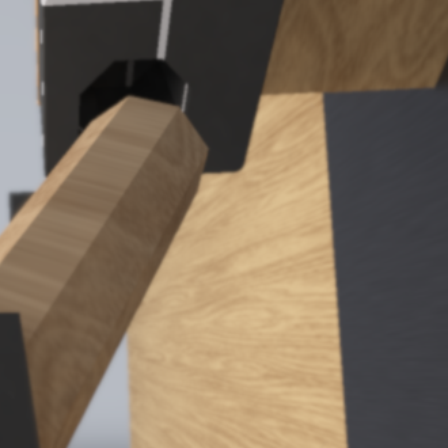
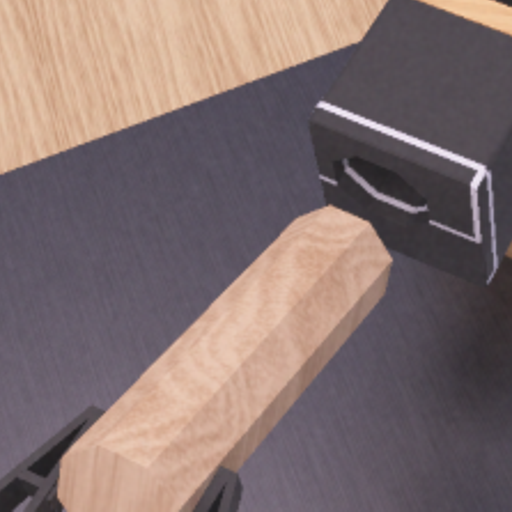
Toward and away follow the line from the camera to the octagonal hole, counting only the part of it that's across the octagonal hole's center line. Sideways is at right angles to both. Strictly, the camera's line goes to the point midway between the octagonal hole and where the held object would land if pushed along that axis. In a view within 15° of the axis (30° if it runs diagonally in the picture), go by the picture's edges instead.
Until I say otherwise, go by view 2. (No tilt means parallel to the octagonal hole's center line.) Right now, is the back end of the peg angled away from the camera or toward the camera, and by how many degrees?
Toward the camera, 25 degrees

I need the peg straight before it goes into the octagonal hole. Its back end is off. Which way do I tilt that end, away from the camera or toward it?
Away from the camera.

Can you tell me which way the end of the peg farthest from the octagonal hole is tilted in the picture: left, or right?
Left
